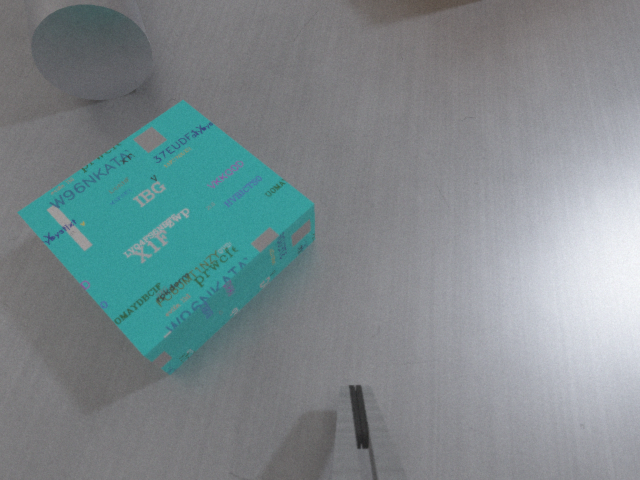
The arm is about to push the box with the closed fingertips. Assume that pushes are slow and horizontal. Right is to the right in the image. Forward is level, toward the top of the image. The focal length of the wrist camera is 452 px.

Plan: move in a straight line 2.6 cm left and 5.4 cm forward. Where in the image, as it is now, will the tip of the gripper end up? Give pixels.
(271, 222)

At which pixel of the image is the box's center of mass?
(177, 227)

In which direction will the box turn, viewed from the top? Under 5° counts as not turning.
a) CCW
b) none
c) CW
a
